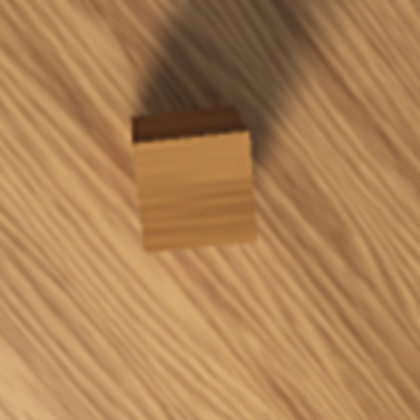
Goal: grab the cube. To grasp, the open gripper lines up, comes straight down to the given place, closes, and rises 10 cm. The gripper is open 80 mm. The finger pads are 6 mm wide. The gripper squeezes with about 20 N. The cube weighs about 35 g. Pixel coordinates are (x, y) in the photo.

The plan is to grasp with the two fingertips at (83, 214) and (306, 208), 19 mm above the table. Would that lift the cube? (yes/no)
yes
